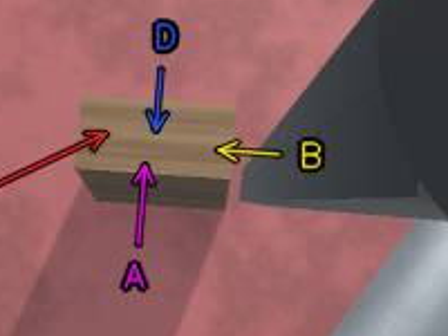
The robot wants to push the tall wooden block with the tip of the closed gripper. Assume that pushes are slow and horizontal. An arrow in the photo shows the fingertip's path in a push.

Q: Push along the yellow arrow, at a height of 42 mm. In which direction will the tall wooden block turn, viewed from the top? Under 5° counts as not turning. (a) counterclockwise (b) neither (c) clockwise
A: b
